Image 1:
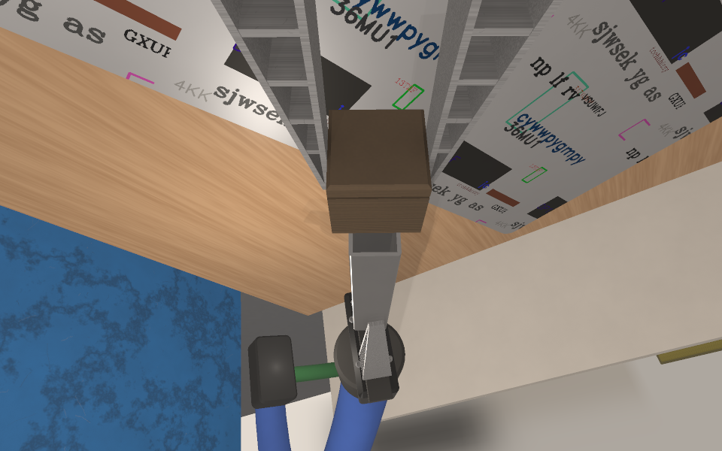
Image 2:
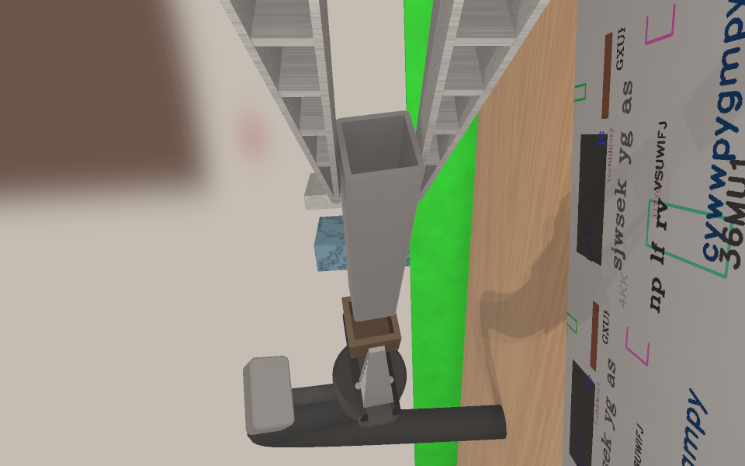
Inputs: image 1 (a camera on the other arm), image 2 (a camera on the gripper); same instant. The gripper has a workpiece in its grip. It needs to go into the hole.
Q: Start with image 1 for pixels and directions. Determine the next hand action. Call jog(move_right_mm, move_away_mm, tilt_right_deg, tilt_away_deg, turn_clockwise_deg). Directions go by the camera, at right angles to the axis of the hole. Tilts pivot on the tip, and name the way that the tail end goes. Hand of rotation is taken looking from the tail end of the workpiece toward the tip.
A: jog(-0.4, -0.3, 0, 0, 0)

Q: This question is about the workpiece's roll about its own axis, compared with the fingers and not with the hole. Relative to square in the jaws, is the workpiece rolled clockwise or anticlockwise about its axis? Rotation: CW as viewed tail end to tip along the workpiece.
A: anticlockwise
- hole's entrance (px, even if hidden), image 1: (375, 195)
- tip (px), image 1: (374, 232)
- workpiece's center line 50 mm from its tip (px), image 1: (371, 277)
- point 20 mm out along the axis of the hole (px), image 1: (373, 224)
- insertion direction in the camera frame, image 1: [0.01, -0.46, -0.89]
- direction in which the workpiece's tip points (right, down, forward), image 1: [0.01, -0.46, -0.89]
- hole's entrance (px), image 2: (370, 317)
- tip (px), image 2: (371, 298)
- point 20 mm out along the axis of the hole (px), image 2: (371, 304)
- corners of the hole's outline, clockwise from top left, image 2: (348, 301), (386, 295), (394, 333), (354, 340)
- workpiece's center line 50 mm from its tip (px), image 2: (373, 253)
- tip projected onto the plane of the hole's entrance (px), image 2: (371, 316)
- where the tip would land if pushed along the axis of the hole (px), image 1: (376, 195)

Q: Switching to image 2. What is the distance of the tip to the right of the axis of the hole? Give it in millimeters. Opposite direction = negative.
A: 0.1
